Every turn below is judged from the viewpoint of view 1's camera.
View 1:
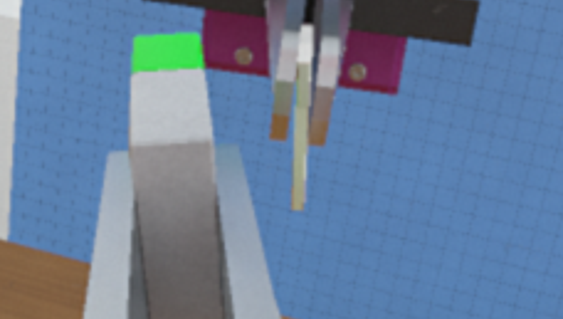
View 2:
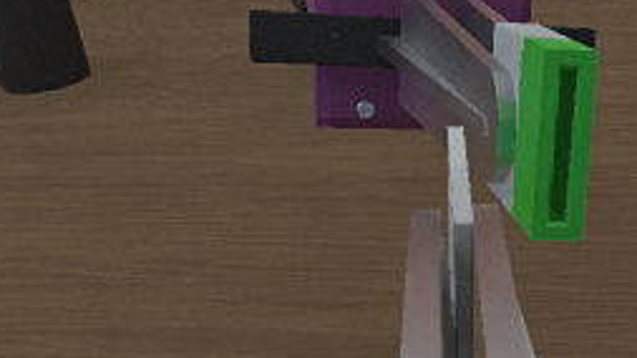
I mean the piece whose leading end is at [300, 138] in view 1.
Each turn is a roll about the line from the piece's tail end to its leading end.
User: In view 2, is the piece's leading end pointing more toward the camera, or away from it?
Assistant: away
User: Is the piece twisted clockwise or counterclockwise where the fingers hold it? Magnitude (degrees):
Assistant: counterclockwise, 5°
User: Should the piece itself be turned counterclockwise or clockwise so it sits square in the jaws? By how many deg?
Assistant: clockwise, 5°
